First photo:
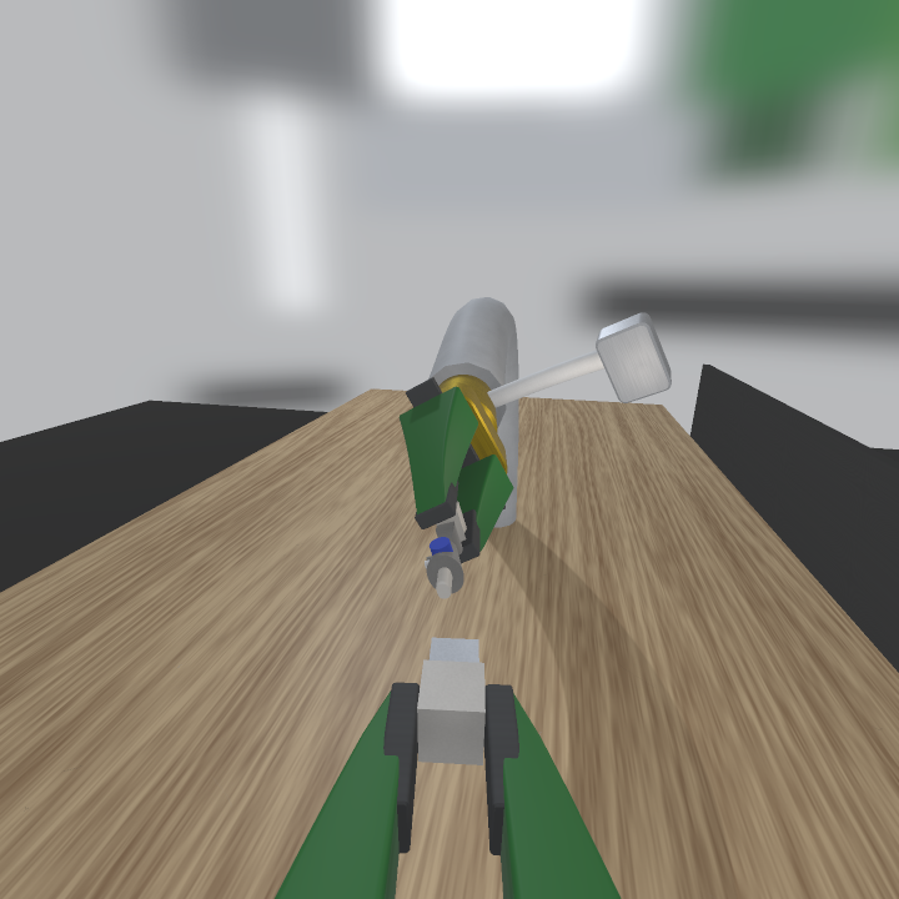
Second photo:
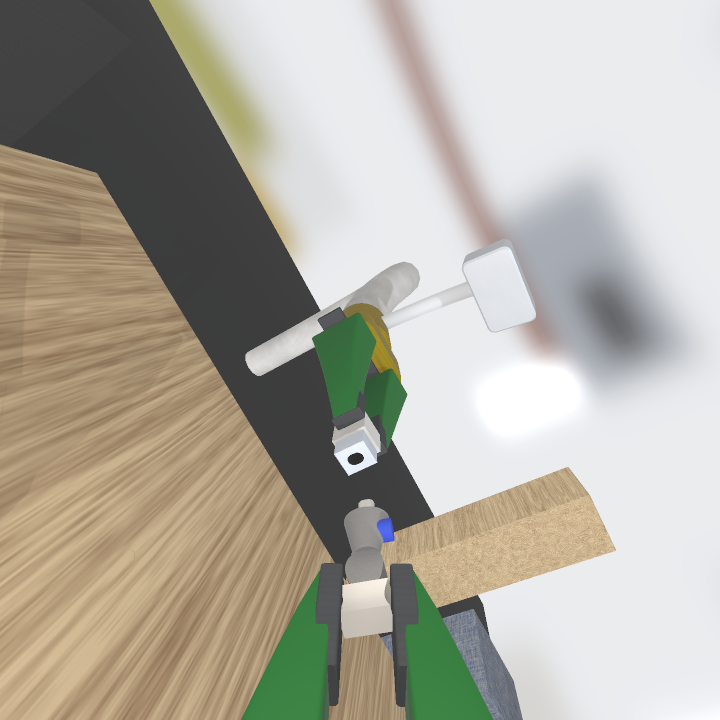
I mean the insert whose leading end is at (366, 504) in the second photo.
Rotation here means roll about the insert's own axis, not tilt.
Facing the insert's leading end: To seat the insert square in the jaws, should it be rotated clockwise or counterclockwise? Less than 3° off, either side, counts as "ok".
counterclockwise
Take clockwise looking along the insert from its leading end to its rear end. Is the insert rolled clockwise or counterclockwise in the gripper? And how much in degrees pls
clockwise, 12.5°
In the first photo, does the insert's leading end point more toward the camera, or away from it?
toward
